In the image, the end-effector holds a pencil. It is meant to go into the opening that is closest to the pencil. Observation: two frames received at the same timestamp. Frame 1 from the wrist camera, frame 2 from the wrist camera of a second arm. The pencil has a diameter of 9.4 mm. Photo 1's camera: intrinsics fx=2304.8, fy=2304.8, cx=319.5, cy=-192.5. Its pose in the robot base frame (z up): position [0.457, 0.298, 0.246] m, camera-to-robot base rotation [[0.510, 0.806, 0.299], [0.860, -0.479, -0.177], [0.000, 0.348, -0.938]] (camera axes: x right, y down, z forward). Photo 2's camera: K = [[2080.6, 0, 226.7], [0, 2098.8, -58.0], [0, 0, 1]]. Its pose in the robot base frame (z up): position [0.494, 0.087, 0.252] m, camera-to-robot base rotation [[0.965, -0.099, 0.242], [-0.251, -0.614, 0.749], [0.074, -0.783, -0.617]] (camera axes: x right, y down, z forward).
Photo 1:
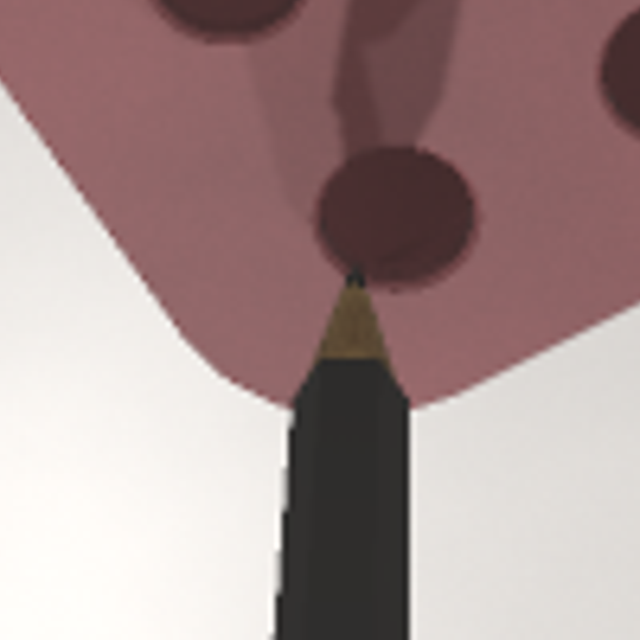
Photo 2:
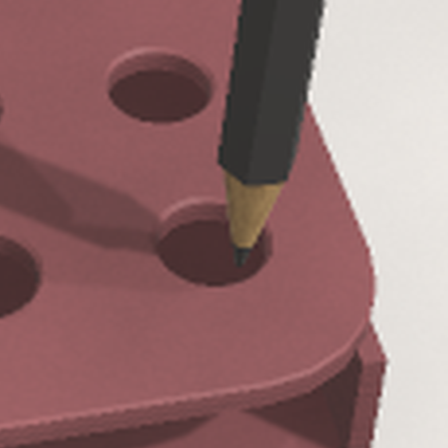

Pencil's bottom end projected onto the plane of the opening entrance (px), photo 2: x=238, y=270
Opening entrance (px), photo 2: x=211, y=240
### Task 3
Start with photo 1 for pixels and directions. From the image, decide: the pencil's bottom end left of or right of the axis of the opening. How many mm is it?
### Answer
Left, 3.7 mm
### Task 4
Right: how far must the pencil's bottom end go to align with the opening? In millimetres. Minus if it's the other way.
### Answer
3.7
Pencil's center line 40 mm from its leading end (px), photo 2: x=281, y=14
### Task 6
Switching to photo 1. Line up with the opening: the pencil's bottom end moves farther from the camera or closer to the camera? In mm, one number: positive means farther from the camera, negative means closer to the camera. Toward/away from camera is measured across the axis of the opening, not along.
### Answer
-4.1
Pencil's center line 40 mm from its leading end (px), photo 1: x=342, y=593
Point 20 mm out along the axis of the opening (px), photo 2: x=224, y=116
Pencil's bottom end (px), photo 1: x=355, y=269
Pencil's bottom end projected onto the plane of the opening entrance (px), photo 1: x=355, y=262
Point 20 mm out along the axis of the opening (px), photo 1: x=404, y=351
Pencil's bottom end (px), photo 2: x=239, y=264
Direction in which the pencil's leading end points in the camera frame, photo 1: [0.04, -0.39, 0.92]
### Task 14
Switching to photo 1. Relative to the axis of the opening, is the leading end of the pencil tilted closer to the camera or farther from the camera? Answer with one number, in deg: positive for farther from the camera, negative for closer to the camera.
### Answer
-2
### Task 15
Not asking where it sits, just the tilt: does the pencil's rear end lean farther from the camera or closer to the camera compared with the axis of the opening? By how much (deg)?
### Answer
Farther, 2 degrees
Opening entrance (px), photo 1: x=396, y=219
